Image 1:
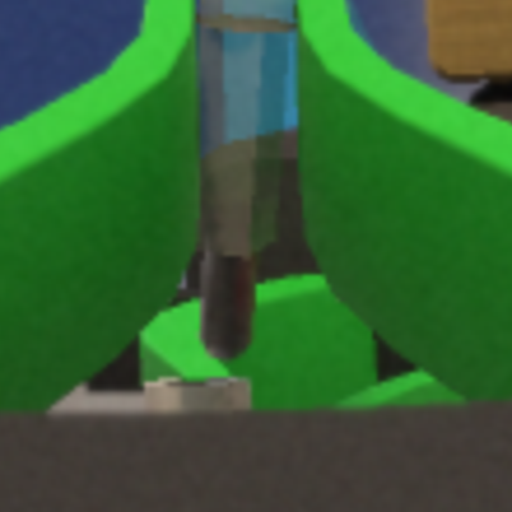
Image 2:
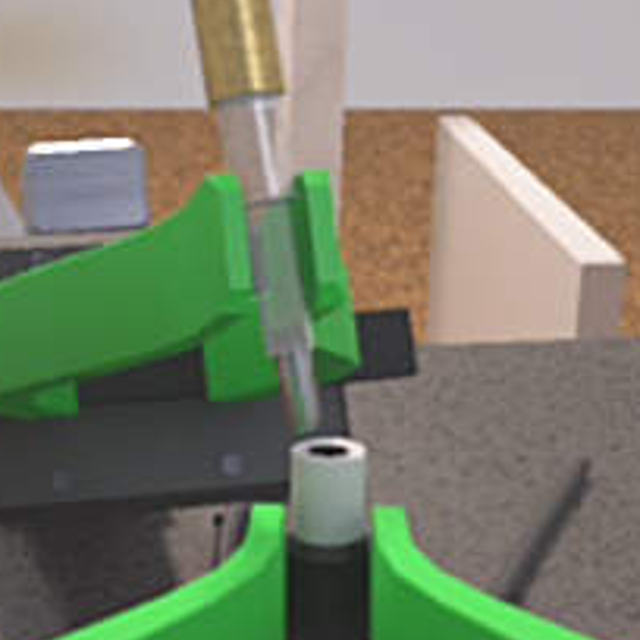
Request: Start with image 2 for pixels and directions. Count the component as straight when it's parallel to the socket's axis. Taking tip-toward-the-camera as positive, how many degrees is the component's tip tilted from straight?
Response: 14 degrees
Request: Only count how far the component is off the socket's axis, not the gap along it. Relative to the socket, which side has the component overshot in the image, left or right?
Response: Left
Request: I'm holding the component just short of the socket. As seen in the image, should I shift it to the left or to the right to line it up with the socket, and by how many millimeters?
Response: To the right, 2.8 mm
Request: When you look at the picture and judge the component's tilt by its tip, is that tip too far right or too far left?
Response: The tip is too far right.
